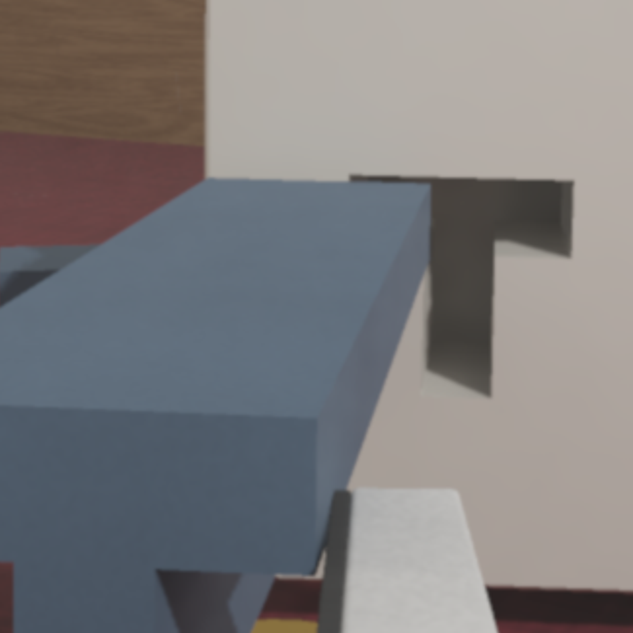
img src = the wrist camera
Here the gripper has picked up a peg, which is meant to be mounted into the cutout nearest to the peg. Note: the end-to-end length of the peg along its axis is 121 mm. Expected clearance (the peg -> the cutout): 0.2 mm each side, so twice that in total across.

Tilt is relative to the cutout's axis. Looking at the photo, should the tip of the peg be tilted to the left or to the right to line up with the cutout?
To the left.
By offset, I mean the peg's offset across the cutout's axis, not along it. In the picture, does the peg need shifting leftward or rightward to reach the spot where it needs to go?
It needs shifting rightward.
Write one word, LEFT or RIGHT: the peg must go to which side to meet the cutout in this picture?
RIGHT
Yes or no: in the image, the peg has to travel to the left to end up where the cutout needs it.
No
